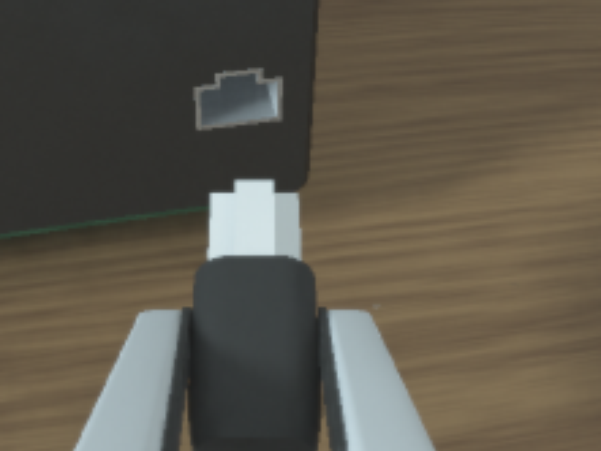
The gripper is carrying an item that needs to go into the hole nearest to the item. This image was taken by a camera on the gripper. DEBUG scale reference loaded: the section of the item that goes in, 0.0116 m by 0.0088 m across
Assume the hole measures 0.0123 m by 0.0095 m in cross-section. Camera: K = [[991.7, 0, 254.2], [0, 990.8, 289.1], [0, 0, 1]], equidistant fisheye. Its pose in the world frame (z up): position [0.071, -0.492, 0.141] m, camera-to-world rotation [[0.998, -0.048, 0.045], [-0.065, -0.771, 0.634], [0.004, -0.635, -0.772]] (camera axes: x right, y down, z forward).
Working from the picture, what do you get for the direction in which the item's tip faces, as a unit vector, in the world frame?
[0.07, 1.00, -0.05]

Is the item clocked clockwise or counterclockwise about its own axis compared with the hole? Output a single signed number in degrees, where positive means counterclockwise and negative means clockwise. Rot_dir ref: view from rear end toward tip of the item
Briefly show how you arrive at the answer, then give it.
Across its tip, its midline runs from [212, 209] to [297, 209]
Matched to the hole, that would run from [212, 209] to [297, 209]
So it's rolled about 0°
Answer: 0

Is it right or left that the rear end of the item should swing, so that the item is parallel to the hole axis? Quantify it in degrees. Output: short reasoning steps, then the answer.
Tip at [254, 209]
30 mm back along its center line: [254, 387]
If it were straight, that would be at [301, 391]
The difference has a component of 43.8 px left
At about 8.58 px/mm, that's 43.8 / 8.58 = 5.1 mm
Its rear end leans asin(5.1 / 30) = 10° that way, so its tip points right
Answer: Right, 10°

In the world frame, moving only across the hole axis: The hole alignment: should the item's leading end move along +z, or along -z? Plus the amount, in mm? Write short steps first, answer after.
Move right ≈ 1.7 mm, along [0.98, 0.12, 0.19]
Move farther from the camera ≈ 4.6 mm, along [0.19, 0.02, -0.98]
z: 1.7 × 0.19 + 4.6 × -0.98 = -4.2 mm
Answer: -z, 4.2 mm

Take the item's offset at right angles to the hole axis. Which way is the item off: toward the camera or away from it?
Toward the camera, 4.6 mm.

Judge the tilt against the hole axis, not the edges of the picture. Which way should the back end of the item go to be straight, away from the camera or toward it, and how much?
Away from the camera, 5 degrees.

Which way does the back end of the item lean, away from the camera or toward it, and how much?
Toward the camera, 5 degrees.

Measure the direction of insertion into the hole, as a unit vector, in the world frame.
[-0.12, 0.99, 0.00]

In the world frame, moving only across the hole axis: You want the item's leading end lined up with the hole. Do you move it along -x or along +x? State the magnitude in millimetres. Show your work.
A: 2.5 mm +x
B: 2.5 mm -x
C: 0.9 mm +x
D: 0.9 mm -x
Move right ≈ 1.7 mm, along [0.98, 0.12, 0.19]
Move farther from the camera ≈ 4.6 mm, along [0.19, 0.02, -0.98]
x: 1.7 × 0.98 + 4.6 × 0.19 = 2.5 mm
Answer: A

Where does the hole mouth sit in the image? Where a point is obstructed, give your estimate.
[239, 103]

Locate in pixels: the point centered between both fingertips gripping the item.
[254, 325]

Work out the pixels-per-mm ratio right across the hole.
6.3

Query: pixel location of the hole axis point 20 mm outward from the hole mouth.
[262, 191]

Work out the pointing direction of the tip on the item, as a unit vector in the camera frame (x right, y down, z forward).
[0.00, -0.74, 0.67]

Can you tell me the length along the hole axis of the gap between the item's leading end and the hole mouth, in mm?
27.4 mm

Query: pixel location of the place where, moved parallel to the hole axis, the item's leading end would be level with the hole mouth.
[222, 85]
